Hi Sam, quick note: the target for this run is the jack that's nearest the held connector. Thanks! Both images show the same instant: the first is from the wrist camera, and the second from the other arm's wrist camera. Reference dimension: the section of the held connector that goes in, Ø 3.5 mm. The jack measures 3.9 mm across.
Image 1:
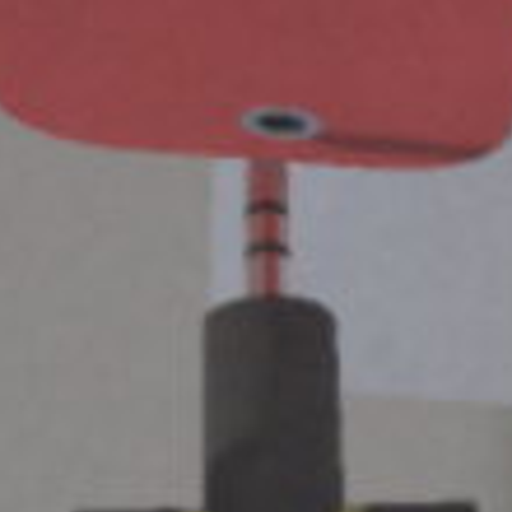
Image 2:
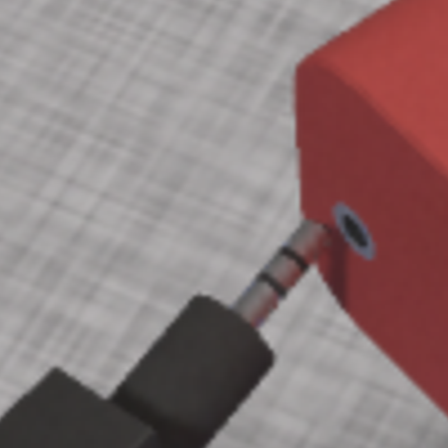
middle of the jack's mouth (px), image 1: [281, 123]
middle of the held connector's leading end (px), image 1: [265, 165]
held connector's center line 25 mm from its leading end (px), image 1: [272, 462]
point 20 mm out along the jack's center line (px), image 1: [259, 377]
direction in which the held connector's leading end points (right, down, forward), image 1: [-0.02, -0.94, 0.33]
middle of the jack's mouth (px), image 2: [354, 231]
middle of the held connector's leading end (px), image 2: [320, 227]
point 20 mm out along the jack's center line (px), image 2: [195, 340]
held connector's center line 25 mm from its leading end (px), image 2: [163, 415]
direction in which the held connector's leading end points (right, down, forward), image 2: [0.58, -0.76, 0.28]
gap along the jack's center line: 2.8 mm
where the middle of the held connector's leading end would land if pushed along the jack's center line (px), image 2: [342, 212]
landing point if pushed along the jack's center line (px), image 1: [268, 131]
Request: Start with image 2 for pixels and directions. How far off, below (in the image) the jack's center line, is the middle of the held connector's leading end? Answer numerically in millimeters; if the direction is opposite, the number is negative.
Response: -2.2
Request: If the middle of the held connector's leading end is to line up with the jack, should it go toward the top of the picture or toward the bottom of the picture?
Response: down
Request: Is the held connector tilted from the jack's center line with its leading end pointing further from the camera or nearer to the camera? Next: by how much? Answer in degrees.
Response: further, 1 degree
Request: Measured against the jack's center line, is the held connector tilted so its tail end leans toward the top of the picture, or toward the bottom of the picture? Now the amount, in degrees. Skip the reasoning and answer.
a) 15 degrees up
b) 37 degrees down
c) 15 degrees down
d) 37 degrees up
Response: c
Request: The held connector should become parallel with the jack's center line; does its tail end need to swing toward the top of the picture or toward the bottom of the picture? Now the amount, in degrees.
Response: up, 15 degrees
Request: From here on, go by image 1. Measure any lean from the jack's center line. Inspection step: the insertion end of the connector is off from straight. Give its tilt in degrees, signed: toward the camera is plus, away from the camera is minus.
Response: -14°
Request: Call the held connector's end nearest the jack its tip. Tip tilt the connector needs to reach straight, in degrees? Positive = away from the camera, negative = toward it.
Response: -14°
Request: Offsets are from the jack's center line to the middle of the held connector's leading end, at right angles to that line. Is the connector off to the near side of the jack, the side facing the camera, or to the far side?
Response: far
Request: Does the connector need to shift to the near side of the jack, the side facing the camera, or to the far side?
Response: near
